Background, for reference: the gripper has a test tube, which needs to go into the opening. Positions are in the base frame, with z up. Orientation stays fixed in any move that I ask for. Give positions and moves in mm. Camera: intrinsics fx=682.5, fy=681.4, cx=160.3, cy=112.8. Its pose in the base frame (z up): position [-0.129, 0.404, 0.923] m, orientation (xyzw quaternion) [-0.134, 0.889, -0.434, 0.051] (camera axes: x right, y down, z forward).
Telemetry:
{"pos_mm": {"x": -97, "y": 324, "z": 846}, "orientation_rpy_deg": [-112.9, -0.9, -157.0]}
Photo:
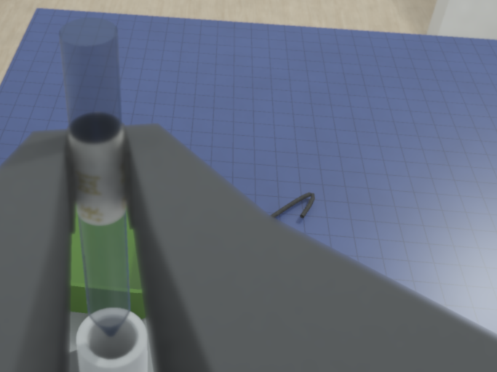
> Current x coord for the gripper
-97 mm
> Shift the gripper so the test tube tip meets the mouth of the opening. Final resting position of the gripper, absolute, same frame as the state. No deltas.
{"x": -97, "y": 324, "z": 845}
